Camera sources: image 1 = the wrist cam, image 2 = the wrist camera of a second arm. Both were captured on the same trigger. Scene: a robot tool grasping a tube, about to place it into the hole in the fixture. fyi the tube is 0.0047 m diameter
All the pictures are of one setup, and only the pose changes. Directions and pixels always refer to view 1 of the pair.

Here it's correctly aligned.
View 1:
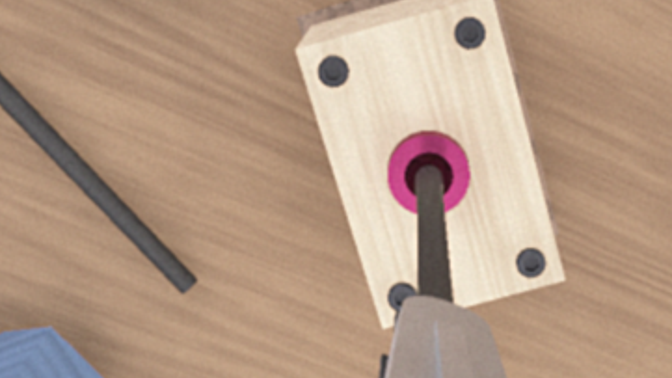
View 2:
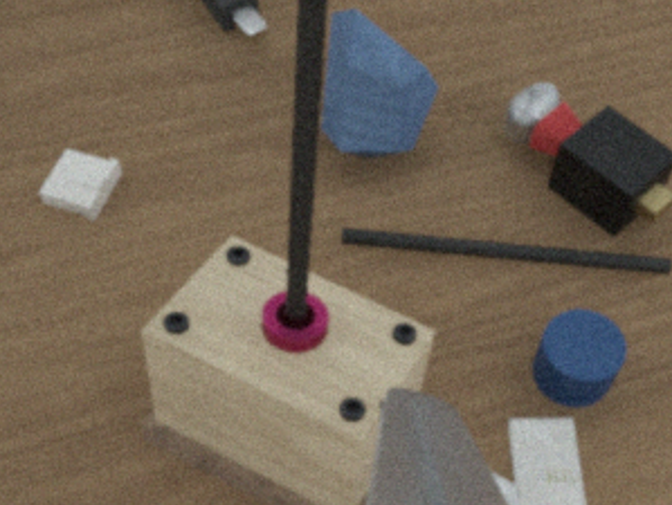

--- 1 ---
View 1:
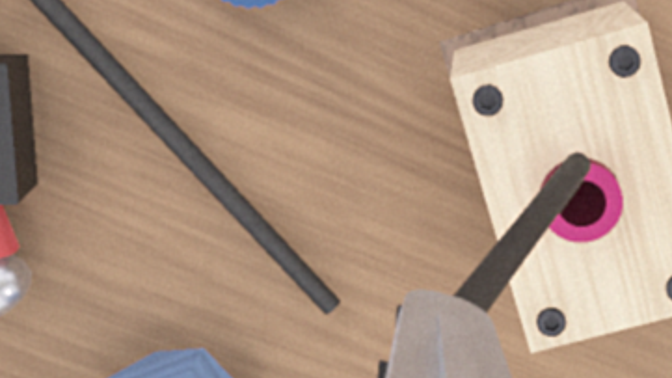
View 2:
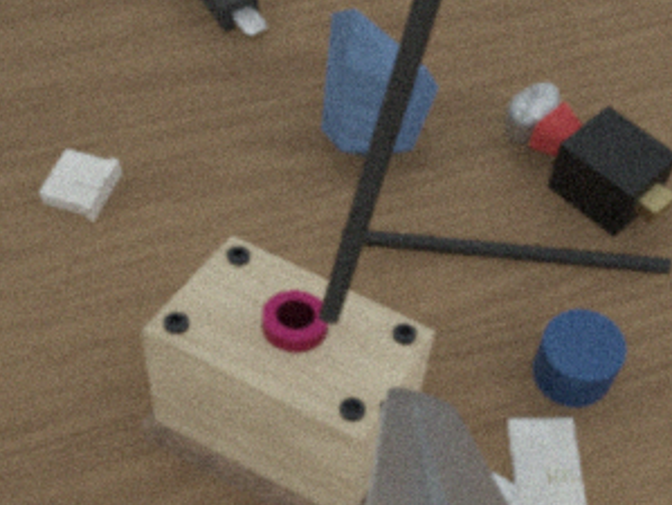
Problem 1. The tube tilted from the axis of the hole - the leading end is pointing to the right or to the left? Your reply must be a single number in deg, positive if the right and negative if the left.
16

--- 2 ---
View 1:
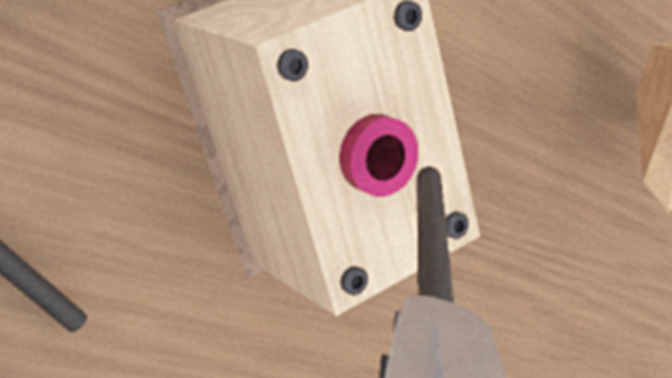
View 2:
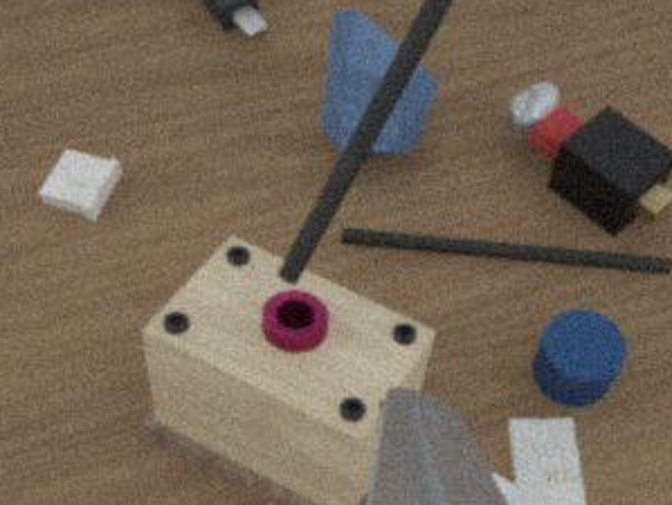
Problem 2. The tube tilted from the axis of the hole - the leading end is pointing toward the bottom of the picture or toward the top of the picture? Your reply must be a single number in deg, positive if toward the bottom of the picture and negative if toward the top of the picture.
-13
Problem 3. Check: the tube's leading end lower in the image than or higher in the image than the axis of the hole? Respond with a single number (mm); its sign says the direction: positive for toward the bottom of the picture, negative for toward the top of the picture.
1
